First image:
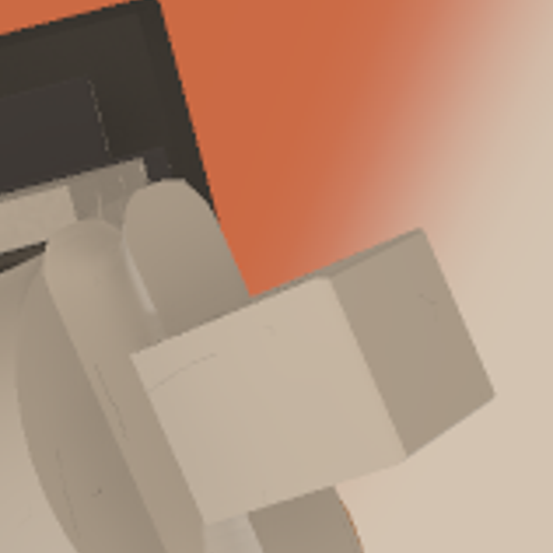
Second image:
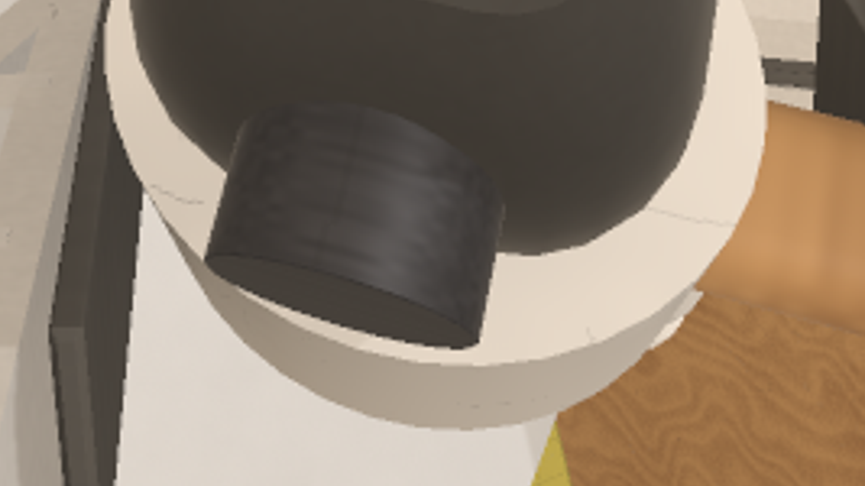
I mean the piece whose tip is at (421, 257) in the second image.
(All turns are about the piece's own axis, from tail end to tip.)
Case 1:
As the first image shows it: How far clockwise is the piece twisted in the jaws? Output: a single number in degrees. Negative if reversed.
-17
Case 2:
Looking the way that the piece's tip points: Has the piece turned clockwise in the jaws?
yes
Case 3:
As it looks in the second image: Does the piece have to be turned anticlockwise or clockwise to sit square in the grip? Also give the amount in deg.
17° anticlockwise
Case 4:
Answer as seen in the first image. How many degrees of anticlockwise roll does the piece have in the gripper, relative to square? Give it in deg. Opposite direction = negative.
17
